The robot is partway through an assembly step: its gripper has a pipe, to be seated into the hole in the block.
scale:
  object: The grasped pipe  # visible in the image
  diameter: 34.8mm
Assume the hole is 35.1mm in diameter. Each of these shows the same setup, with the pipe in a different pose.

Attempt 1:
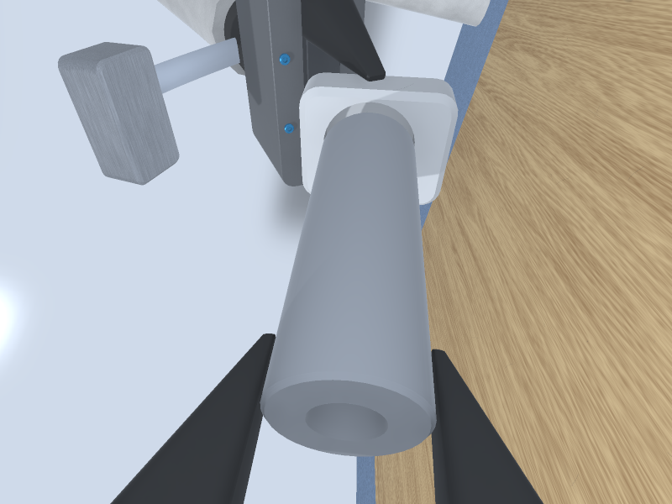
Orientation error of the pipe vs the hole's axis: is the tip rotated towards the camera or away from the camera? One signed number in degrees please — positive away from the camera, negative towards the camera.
0

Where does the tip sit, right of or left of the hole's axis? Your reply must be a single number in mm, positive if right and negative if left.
0.0

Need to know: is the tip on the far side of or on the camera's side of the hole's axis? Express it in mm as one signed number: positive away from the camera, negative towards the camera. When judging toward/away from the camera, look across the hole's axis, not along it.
0.0

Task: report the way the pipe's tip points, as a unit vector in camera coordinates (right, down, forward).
[0.10, -0.68, 0.72]

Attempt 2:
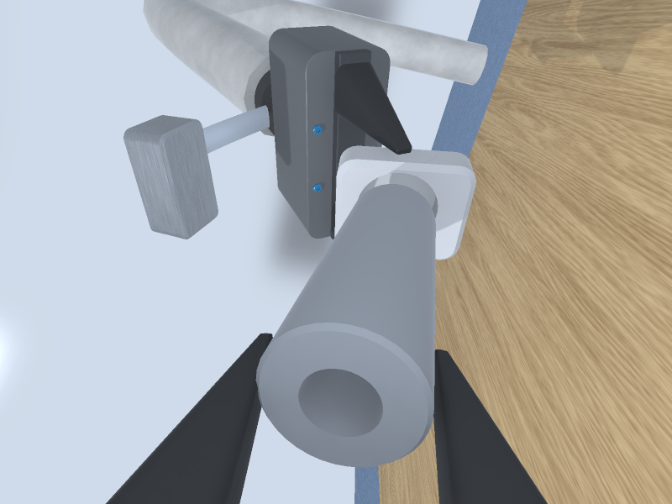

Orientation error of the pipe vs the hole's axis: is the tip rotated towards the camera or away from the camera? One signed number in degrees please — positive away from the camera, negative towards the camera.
15

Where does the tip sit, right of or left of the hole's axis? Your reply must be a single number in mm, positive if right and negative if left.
-2.2

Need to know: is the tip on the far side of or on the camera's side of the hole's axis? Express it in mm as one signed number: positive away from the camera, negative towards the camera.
-1.5

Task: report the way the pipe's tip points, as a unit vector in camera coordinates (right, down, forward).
[0.22, -0.39, 0.89]

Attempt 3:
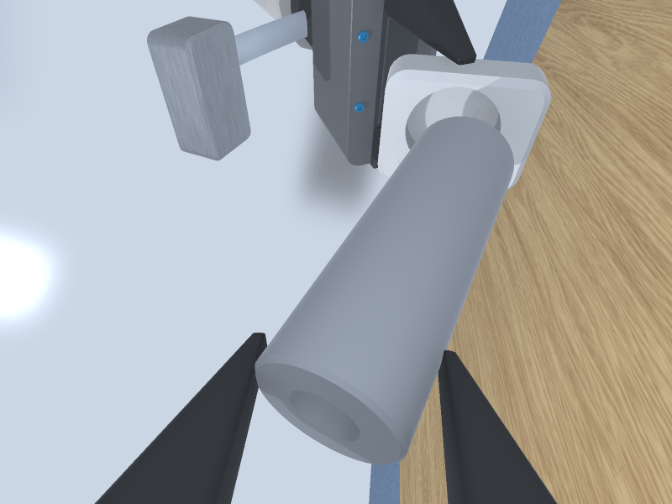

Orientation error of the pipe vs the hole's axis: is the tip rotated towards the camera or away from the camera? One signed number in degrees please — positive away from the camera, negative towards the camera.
6

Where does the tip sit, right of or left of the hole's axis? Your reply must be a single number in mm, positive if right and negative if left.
2.9

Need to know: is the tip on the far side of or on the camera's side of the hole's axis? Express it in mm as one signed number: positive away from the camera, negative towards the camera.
1.6

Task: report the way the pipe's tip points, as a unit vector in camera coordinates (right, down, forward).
[0.46, -0.63, 0.62]

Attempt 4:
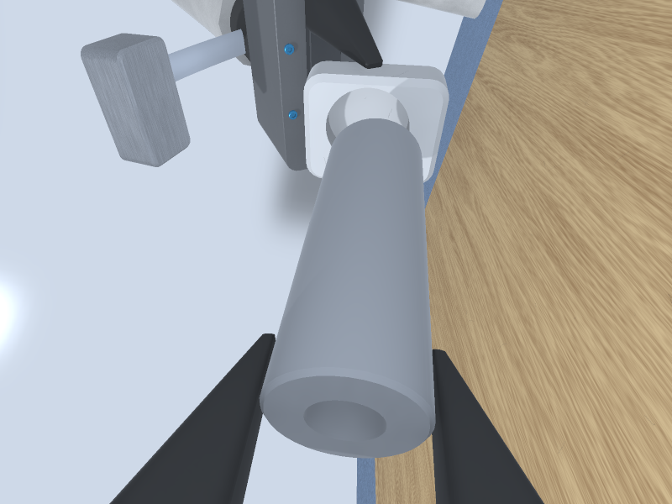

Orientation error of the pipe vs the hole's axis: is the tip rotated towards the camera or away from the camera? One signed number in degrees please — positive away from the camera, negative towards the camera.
2

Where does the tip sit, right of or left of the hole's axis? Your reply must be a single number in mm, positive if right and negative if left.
4.0

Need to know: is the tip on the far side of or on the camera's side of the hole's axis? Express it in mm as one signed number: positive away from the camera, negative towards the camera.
0.0

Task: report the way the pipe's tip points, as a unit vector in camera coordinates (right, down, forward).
[0.13, -0.66, 0.74]
